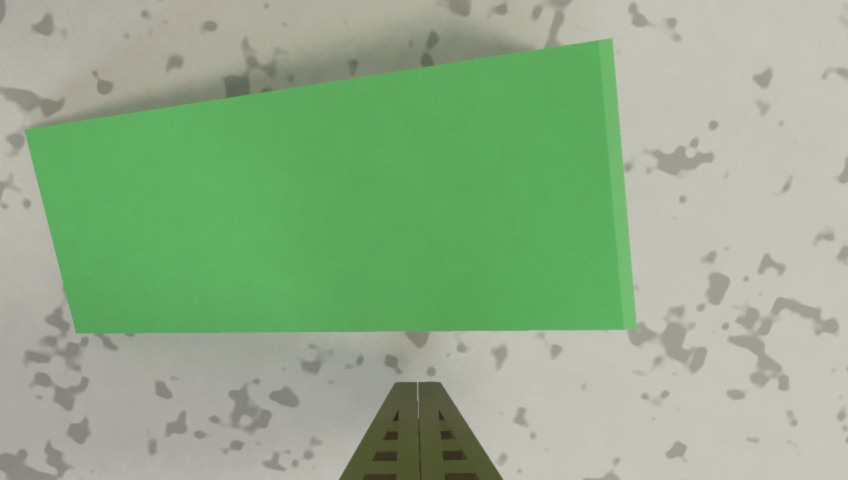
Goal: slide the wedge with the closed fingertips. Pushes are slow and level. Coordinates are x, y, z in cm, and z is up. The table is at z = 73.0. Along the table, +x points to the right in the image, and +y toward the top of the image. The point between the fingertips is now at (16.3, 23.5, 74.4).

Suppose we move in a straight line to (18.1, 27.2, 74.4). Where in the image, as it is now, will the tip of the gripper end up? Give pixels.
(510, 237)

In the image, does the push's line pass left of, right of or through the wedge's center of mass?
Right of it

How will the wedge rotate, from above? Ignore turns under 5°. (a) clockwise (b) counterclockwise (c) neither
b
